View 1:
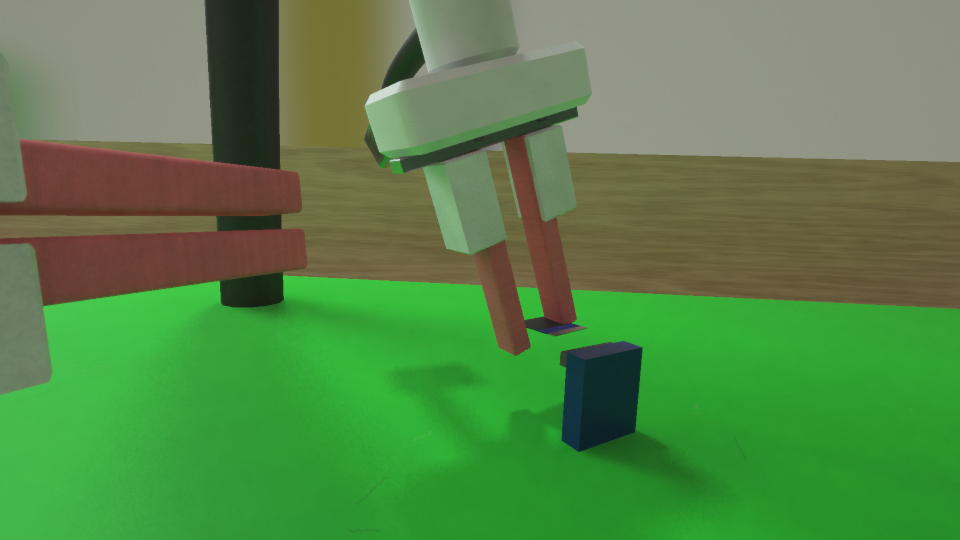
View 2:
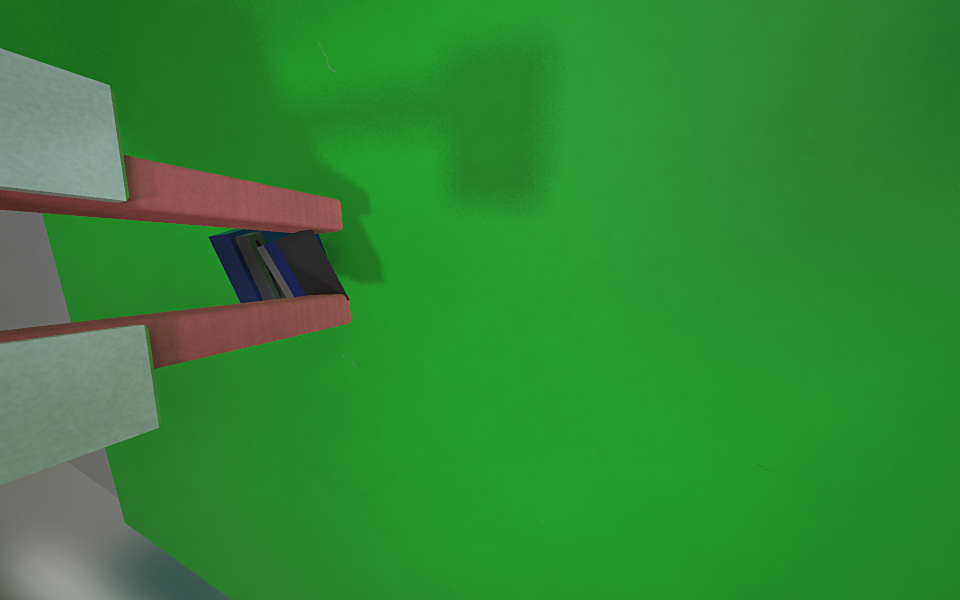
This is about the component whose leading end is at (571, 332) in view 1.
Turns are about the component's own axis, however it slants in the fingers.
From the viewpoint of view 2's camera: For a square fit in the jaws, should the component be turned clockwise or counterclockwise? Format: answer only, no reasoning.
clockwise
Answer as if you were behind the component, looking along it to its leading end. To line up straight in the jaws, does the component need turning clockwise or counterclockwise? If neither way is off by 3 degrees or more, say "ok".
clockwise
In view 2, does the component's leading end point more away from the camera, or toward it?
away
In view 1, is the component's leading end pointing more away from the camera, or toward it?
toward
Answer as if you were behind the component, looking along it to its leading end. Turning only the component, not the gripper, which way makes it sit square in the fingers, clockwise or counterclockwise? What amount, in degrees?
clockwise, 21 degrees
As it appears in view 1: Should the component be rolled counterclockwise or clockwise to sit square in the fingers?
counterclockwise
